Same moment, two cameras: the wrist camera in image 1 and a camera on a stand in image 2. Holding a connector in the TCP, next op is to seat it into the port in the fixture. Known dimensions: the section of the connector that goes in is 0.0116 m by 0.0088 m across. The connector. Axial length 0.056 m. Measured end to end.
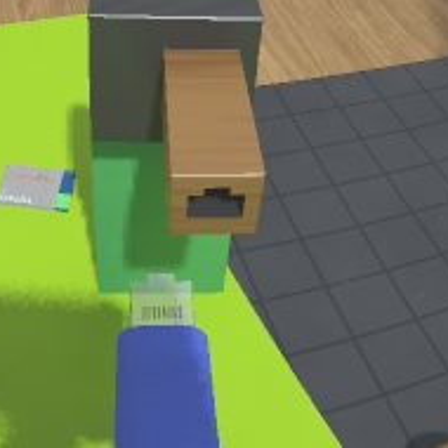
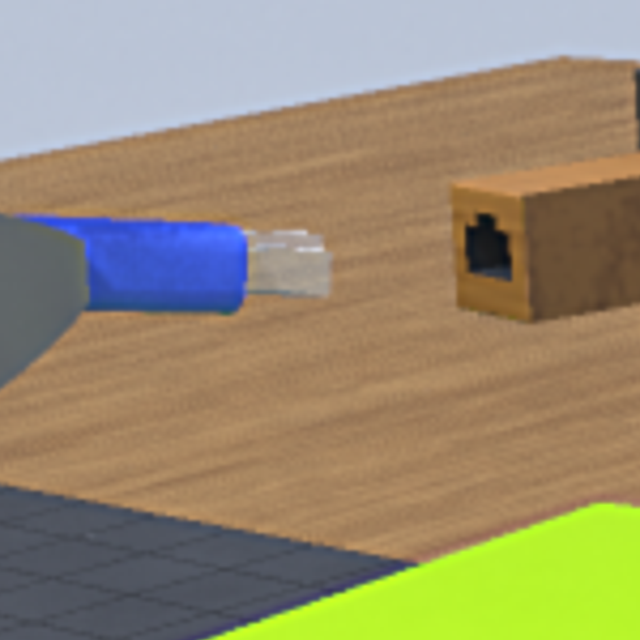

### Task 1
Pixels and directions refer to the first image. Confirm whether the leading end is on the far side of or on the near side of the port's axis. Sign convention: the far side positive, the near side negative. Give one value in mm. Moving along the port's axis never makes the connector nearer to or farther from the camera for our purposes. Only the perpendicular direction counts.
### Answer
0
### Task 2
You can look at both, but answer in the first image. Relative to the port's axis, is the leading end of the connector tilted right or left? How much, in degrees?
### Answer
0 deg
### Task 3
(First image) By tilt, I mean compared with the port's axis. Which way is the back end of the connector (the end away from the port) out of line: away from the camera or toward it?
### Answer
Toward it
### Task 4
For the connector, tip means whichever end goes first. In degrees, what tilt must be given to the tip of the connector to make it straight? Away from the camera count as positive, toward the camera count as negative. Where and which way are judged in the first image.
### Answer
-10°
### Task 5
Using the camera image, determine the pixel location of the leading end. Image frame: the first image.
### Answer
(161,292)
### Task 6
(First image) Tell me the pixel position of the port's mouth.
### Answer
(215,206)
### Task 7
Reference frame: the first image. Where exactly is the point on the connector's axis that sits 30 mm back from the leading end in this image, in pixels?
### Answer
(165,411)
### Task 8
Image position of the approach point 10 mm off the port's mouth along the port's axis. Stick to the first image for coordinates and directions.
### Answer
(220,240)
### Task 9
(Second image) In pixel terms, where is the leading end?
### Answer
(312,271)
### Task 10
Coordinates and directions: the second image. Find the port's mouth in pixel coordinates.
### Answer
(488,252)
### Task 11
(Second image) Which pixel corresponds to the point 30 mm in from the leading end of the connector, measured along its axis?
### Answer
(131,265)
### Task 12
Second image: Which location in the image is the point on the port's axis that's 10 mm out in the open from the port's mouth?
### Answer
(430,262)
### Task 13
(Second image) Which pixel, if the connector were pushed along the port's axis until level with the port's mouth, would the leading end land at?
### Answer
(443,249)
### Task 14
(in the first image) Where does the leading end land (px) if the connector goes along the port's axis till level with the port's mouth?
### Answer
(157,209)
